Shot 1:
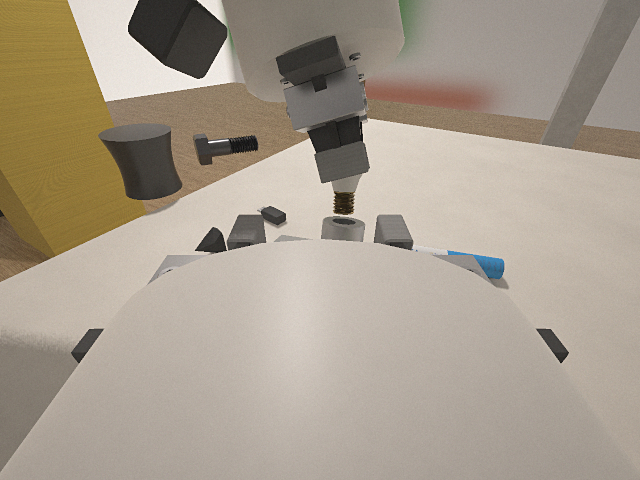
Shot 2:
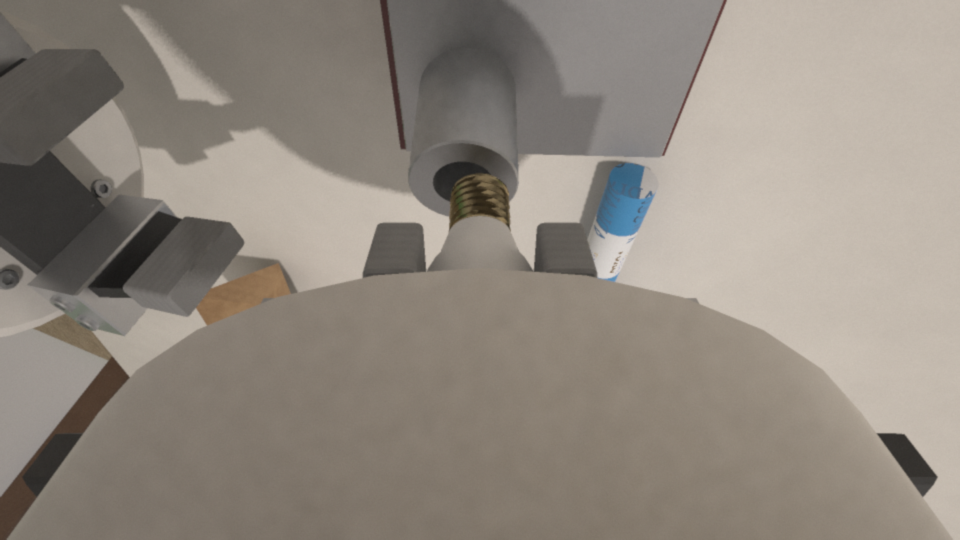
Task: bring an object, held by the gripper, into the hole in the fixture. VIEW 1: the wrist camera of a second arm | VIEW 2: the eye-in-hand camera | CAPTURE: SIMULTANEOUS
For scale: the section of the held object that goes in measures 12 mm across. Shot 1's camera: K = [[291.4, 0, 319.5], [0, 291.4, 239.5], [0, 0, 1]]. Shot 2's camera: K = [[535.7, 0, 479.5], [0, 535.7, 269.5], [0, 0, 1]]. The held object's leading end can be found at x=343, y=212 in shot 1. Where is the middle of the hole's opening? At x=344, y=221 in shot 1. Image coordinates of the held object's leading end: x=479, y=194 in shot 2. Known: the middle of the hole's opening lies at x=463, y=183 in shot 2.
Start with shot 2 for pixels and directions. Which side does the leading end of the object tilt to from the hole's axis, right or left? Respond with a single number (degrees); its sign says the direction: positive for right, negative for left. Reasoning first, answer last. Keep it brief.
Leading end at x=479, y=194
10 mm back along its center line: x=479, y=230
If it were straight, that would be at x=478, y=233
The difference has a component of 0.9 px right
At about 5.24 px/mm, that's 0.9 / 5.24 = 0.2 mm
Its back end leans asin(0.2 / 10) = 1° that way, so its leading end points left
Answer: -1
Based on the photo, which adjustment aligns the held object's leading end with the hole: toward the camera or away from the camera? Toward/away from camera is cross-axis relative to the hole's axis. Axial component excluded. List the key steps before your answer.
Shot 2: leading end at x=479, y=194, hole at x=463, y=183
Shot 1: leading end at x=343, y=212, hole at x=344, y=221
Let g be the gap along the axis, d the offset away from shot 2's camera, and s the offset to the right in shot 2
s ≈ 3.4 mm
In shot 2 it looks 1.9 mm out along the axis: 0.72 g + 0.69 d - 0.01 s = 1.9
In shot 1 it looks -0.9 mm across the axis (right is positive): 0.99 d + 0.12 s = -0.9
Solving: g = 4.0 mm, d = -1.3 mm
Answer: away
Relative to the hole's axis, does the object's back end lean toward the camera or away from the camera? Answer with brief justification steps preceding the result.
Leading end at x=479, y=194
10 mm back along its center line: x=479, y=230
If it were straight, that would be at x=478, y=233
The difference has a component of 2.3 px toward the camera
At about 3.29 px/mm, that's 2.3 / 3.29 = 0.7 mm
Its back end leans asin(0.7 / 10) = 4° that way, so its leading end points away from the camera
Answer: toward
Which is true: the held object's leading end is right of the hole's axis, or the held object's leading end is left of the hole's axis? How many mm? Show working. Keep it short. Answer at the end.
Leading end at x=479, y=194, hole at x=463, y=183
Gap along the axis ≈ 3.9 mm
Pushed straight in, it lands at x=480, y=180
Its miss has a component of 16.6 px right
Scale that way ≈ 4.83 px/mm
Offset = 16.6 / 4.83 = 3.4 mm
Answer: right, 3.4 mm
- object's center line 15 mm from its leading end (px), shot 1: x=344, y=184
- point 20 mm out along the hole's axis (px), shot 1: x=348, y=184
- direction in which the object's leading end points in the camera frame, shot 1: [-0.02, 0.96, 0.29]
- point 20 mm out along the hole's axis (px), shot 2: x=459, y=262
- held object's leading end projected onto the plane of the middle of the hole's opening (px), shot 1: x=342, y=219
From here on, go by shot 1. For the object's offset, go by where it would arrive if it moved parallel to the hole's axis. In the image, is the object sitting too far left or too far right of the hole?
Left
